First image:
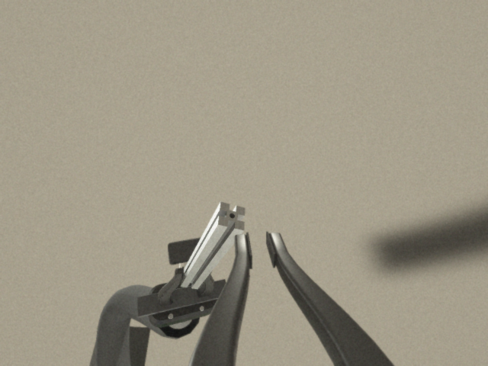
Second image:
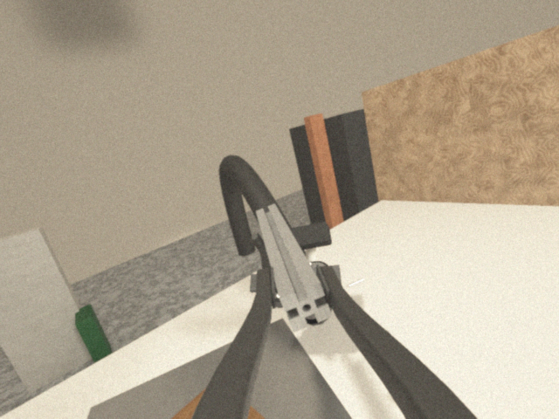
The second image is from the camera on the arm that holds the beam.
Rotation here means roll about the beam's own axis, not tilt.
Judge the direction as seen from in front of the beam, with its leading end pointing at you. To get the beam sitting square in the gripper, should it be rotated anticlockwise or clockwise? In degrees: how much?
Anticlockwise, 18.6 degrees
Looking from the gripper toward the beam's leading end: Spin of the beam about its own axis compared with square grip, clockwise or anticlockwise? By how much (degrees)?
Anticlockwise, 18.6 degrees
